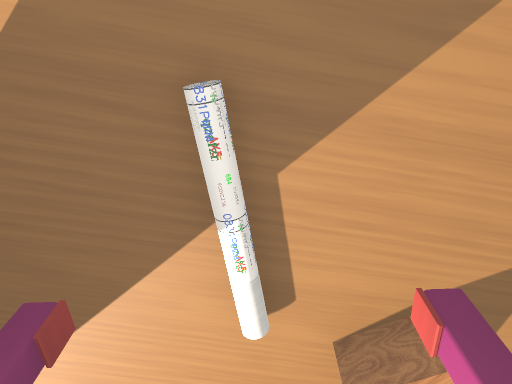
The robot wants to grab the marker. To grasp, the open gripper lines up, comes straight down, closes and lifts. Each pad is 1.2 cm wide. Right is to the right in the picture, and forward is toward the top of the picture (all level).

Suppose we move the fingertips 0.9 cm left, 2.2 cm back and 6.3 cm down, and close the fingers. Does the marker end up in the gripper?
No.

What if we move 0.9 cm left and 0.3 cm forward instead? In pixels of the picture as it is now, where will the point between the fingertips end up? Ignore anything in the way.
[208, 300]

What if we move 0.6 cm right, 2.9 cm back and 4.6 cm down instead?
[259, 285]

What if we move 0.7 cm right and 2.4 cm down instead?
[260, 260]

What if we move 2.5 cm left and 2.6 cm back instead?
[167, 366]

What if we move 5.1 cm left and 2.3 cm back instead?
[88, 359]

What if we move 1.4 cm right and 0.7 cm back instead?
[284, 325]

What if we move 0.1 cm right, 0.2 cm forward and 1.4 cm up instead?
[241, 341]
